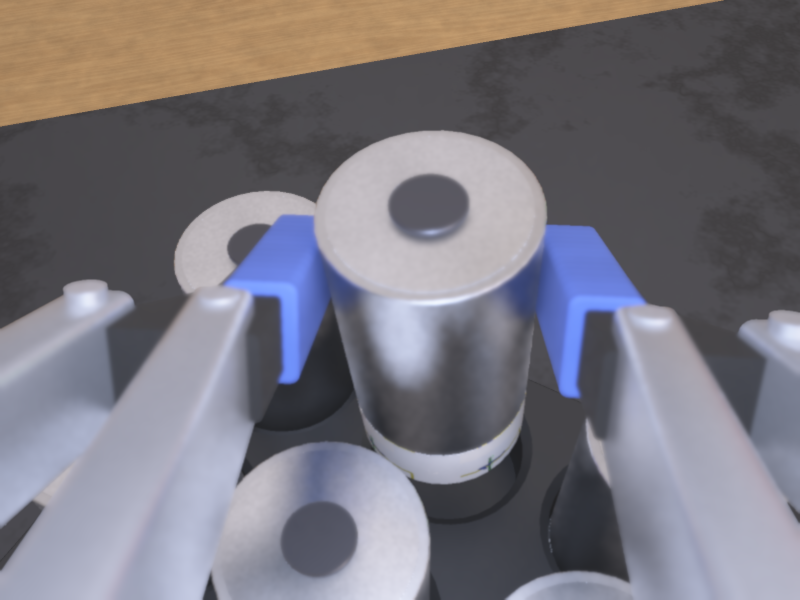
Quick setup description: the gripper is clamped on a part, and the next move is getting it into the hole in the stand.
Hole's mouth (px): (446, 441)
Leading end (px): (442, 408)
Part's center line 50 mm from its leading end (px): (432, 256)
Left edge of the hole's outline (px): (370, 437)
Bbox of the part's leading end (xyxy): [363, 341, 522, 484]
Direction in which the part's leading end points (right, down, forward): [0.08, 0.58, 0.81]
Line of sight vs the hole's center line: 27 degrees
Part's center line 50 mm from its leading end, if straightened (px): (447, 248)
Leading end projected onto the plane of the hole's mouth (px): (441, 444)
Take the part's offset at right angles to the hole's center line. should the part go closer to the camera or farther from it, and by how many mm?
farther from the camera, 1 mm
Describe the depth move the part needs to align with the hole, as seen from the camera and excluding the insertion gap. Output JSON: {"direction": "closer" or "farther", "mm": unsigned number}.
{"direction": "farther", "mm": 1}
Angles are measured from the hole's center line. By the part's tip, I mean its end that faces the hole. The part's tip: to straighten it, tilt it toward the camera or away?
Toward, by 2°.
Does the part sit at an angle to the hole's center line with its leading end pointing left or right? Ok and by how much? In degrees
Right, 3 degrees
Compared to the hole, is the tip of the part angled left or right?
Right.
